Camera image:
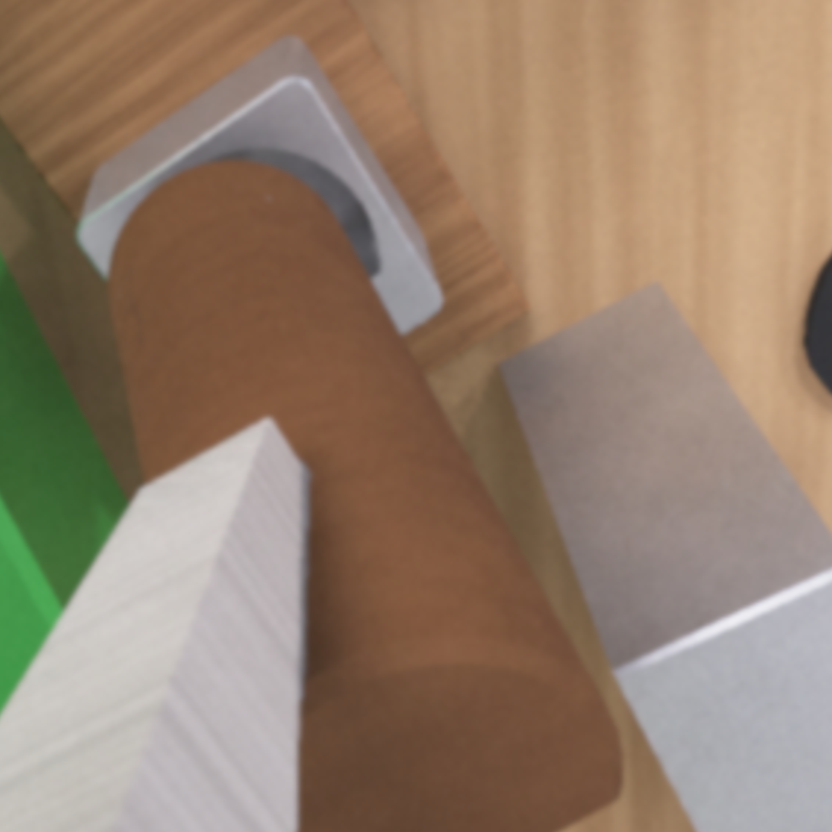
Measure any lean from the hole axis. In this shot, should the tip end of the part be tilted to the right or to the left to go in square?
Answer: It should be tilted to the right.
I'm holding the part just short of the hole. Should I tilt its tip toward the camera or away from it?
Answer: Away from the camera.
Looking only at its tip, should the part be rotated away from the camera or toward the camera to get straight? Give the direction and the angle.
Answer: Away from the camera, 3°
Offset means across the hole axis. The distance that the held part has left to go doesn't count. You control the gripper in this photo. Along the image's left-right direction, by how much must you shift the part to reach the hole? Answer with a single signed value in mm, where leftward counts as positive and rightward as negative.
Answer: -3.8 mm
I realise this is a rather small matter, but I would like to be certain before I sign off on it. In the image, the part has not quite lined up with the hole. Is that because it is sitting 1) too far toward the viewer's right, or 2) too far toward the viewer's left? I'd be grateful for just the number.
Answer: 2
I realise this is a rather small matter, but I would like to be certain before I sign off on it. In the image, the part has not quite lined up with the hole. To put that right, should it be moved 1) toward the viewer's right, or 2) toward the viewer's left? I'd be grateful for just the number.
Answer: 1
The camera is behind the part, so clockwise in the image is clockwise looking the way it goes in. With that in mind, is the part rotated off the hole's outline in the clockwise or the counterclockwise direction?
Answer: It's rotated off in the clockwise direction.
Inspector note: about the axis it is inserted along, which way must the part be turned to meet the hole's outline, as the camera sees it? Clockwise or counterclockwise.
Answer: counterclockwise
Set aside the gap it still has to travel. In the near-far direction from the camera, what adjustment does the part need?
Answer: Move it farther from the camera.
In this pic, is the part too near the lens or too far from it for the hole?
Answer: Too near
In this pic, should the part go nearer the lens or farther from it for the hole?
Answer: Farther
